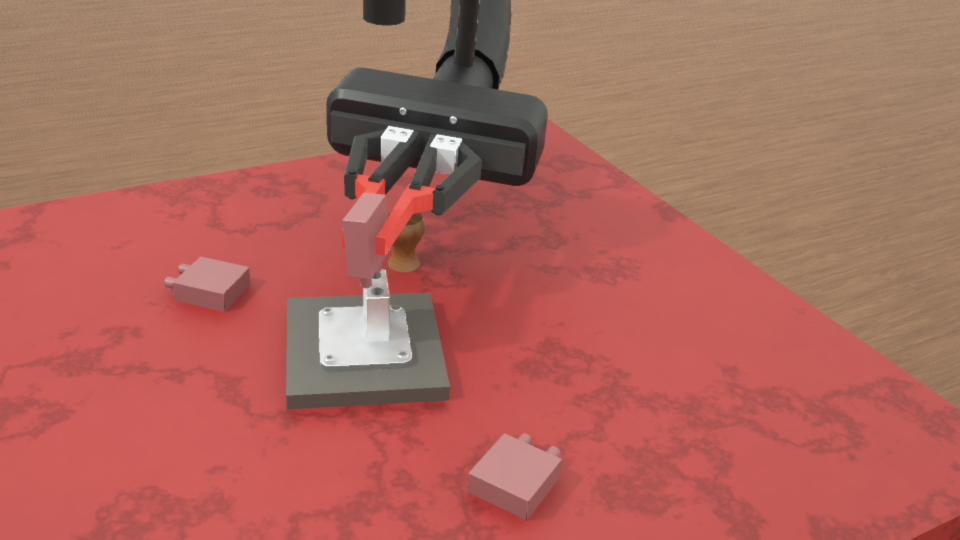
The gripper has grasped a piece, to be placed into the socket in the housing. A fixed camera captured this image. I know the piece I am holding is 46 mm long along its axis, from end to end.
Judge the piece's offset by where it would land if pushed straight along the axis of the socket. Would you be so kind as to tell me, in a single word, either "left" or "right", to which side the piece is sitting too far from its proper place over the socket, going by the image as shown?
left

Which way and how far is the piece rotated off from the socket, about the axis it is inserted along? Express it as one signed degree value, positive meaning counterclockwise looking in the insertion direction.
-22°

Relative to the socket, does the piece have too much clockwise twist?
Yes.

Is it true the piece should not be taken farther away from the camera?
No

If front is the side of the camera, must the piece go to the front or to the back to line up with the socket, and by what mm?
To the back, 4.9 mm.

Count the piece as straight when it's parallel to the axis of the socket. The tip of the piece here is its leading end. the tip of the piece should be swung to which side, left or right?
left

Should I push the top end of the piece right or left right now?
Right
